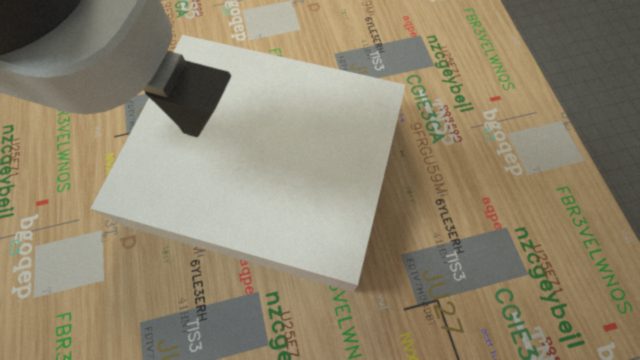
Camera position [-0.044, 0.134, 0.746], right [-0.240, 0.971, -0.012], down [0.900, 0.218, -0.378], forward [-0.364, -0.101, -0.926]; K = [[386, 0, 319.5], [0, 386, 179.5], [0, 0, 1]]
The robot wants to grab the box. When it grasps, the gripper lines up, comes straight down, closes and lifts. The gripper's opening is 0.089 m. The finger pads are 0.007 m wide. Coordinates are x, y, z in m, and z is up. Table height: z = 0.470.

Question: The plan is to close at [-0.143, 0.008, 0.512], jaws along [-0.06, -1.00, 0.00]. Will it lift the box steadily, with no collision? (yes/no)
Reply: no
